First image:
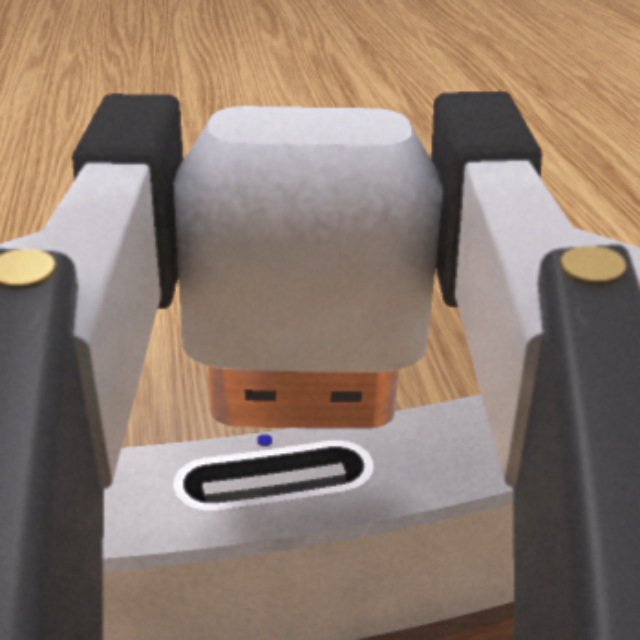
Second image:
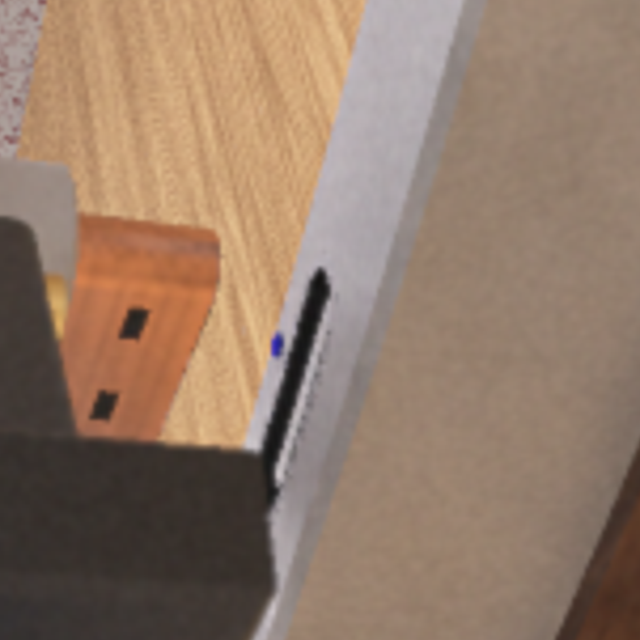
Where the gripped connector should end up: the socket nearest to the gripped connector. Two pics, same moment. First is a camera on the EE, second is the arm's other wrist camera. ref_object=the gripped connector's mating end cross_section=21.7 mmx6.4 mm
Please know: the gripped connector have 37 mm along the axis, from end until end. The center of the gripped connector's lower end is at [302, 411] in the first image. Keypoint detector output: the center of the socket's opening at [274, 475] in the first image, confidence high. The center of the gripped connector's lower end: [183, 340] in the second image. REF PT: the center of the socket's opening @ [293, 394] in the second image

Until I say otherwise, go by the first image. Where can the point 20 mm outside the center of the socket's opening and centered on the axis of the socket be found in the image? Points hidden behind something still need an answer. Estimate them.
[270, 351]
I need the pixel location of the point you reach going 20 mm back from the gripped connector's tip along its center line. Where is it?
[306, 273]
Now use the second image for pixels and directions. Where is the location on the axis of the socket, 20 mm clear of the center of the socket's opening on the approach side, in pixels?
[38, 373]
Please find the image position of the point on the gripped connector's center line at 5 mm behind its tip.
[119, 333]
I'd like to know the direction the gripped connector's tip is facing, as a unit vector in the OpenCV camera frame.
[0.99, 0.12, 0.11]
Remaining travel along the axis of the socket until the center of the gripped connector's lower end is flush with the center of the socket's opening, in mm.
9.4 mm
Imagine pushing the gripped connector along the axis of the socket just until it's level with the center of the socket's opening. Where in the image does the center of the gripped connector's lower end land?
[303, 350]
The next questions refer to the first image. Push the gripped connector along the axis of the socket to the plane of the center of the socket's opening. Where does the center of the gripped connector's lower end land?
[302, 466]
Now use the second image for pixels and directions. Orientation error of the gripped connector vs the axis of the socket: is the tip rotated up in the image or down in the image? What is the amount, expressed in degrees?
down, 1°
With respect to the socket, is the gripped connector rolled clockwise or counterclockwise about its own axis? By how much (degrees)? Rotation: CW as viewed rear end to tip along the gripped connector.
clockwise, 13°
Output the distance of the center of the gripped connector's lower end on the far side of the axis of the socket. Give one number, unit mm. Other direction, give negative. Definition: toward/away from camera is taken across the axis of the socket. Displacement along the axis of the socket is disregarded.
-1.6
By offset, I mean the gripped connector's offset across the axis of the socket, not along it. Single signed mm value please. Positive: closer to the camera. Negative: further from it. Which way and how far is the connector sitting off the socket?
1.6
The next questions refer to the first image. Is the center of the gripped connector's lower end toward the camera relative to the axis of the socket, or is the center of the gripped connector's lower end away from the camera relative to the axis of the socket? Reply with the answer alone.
away
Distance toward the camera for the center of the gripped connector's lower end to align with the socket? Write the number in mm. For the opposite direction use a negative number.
+1.5
